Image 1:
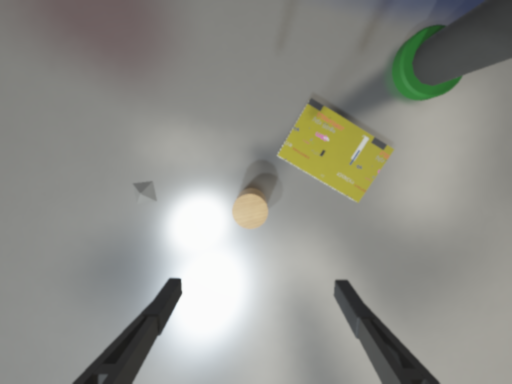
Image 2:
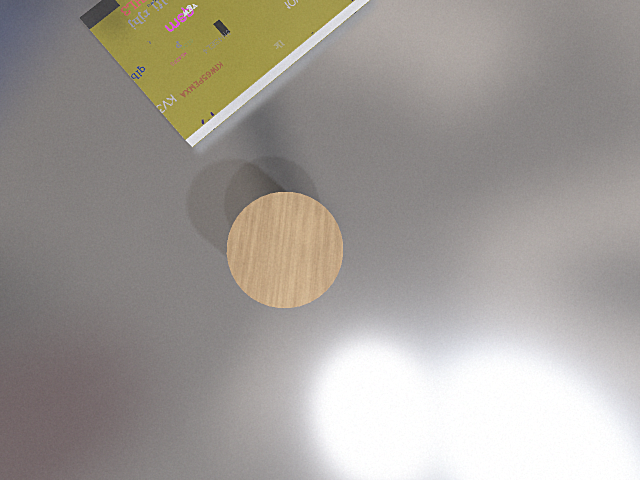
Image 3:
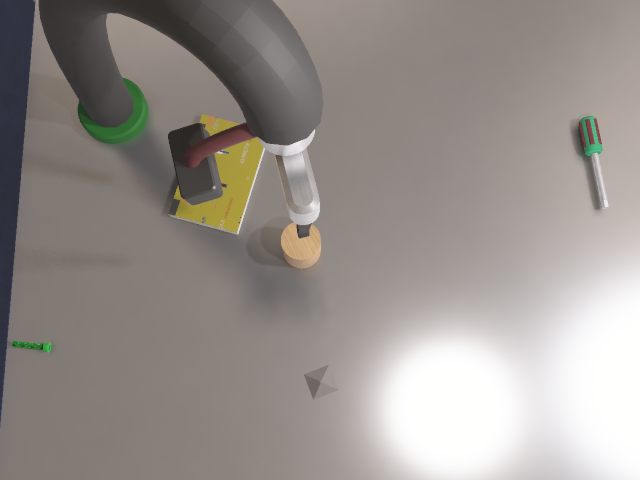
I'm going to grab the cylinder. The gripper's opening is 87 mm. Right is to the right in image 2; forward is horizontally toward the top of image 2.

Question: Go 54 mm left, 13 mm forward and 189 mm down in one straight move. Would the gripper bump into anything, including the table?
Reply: No.
